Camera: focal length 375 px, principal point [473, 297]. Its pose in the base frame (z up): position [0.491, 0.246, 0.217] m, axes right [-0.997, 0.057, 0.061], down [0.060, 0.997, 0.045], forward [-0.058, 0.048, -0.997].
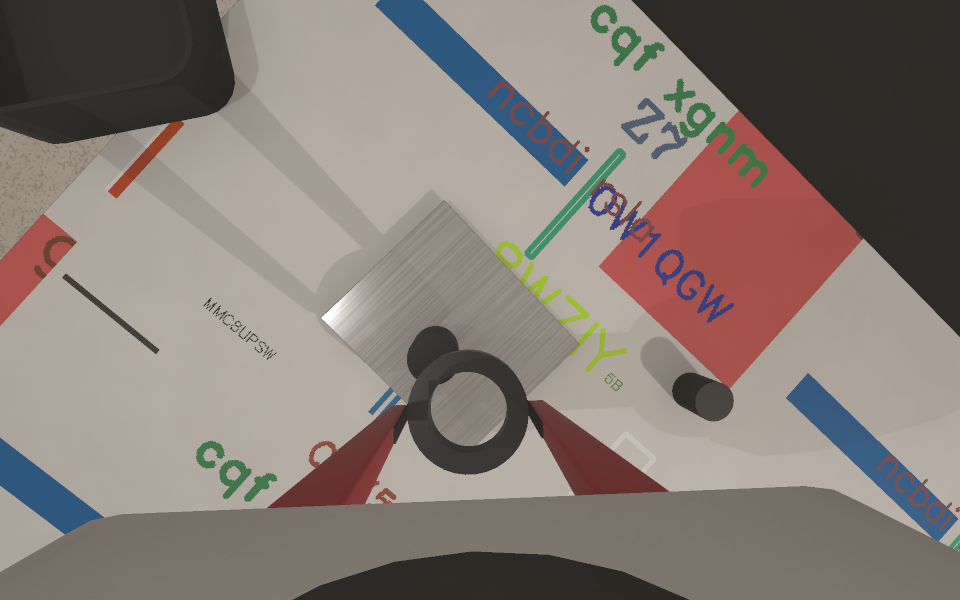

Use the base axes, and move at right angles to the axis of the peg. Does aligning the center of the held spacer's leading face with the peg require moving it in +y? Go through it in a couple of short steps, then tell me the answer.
Move right ≈ -16.0 mm, along [-1.00, 0.06, 0.00]
Move away from the camera ≈ -21.2 mm, along [0.06, 1.00, 0.00]
y: -16.0 × 0.06 + -21.2 × 1.0 = -22.2 mm
Answer: no
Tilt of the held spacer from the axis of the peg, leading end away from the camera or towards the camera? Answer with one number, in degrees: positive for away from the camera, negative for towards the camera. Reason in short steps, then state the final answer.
If it were straight, the held spacer would be seen about 19° from end-on
It's seen about 13° from end-on
Its tail end leans 19 - 13 = 6° towards the camera, so its leading end points away from the camera
Answer: 6
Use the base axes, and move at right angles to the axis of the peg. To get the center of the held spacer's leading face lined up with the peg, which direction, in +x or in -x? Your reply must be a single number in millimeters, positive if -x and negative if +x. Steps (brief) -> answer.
Move right ≈ -16.0 mm, along [-1.00, 0.06, 0.00]
Move away from the camera ≈ -21.2 mm, along [0.06, 1.00, 0.00]
x: -16.0 × -1.0 + -21.2 × 0.06 = 14.7 mm
Answer: -14.7
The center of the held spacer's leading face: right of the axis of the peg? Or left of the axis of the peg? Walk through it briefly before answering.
Leading end at [468, 407], peg at [433, 359]
Gap along the axis ≈ 5.6 mm
Pushed straight on, it lands at [467, 403]
Its miss has a component of 34.4 px right
Scale that way ≈ 2.14 px/mm
Offset = 34.4 / 2.14 = 16.1 mm
Answer: right
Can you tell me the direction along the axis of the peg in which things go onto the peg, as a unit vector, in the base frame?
[0.00, 0.00, -1.00]
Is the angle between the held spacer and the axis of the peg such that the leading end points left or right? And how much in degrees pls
5 deg right
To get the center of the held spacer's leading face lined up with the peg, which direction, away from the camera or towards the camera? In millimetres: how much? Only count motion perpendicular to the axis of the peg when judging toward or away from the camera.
21.2 mm towards
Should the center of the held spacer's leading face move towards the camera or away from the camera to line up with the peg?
towards
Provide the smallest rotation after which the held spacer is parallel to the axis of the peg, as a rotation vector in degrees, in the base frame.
[-6, -5, 0]
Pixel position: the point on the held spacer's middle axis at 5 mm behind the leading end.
[468, 410]
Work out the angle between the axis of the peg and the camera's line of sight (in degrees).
12
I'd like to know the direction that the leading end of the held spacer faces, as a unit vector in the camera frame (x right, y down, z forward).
[0.03, 0.06, 1.00]
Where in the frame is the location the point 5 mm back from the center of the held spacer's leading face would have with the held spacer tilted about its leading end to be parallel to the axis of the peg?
[469, 411]
